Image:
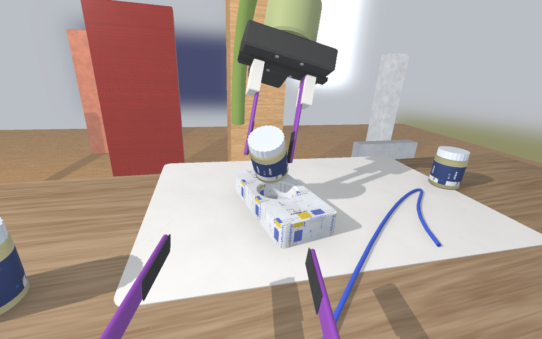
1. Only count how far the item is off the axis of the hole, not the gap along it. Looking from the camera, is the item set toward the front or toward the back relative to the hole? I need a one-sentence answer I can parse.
It is set toward the back.

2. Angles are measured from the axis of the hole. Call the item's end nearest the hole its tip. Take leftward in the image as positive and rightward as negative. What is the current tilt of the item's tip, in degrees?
-7.7°

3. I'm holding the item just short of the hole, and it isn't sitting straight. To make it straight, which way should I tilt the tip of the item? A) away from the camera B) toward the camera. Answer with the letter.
B

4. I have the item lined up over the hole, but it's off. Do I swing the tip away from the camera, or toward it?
Toward the camera.

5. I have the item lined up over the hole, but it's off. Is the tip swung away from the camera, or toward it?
Away from the camera.

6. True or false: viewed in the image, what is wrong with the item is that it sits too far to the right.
False
